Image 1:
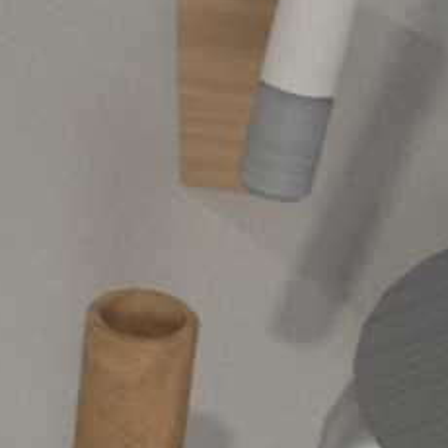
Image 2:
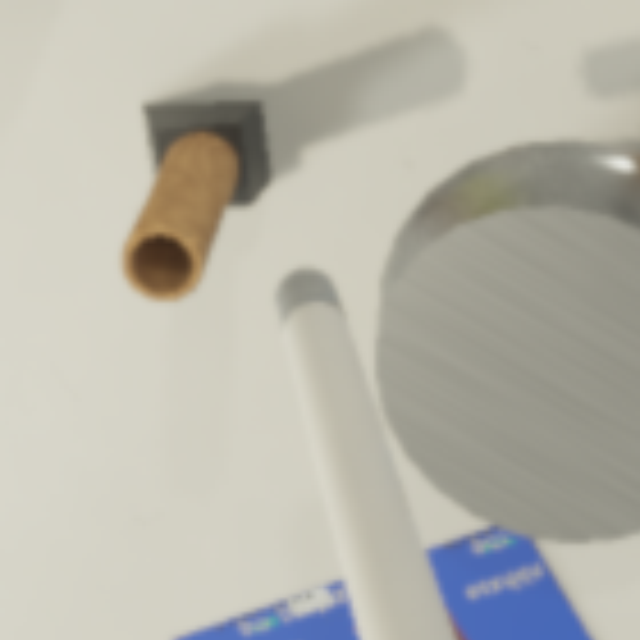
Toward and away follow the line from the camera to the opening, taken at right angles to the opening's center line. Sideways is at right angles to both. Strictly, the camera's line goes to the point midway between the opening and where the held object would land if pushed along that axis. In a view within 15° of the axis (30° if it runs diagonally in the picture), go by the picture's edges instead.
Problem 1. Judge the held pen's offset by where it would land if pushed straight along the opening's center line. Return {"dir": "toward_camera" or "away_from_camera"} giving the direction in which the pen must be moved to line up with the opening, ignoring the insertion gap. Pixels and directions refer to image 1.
{"dir": "toward_camera"}
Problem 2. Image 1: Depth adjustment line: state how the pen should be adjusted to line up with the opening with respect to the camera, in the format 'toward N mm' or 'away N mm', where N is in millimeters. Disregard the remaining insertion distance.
toward 18.0 mm
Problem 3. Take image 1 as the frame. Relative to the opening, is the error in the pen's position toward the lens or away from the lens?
Away from the lens
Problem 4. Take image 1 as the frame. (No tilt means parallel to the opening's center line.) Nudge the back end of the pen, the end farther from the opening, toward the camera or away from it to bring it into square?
Toward the camera
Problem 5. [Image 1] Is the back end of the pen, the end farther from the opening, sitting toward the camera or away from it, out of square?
Away from it
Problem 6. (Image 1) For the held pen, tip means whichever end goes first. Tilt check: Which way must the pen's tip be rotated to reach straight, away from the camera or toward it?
The tip must be rotated 10° away from the camera.
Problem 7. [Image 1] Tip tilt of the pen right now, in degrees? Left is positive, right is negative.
+6°
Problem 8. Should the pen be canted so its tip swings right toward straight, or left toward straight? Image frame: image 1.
Right
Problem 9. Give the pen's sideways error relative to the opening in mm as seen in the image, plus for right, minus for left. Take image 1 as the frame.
+12.7 mm
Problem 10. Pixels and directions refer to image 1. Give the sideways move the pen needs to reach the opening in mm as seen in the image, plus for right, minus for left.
-12.7 mm
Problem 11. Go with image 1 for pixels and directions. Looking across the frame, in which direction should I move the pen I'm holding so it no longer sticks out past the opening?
To the left.
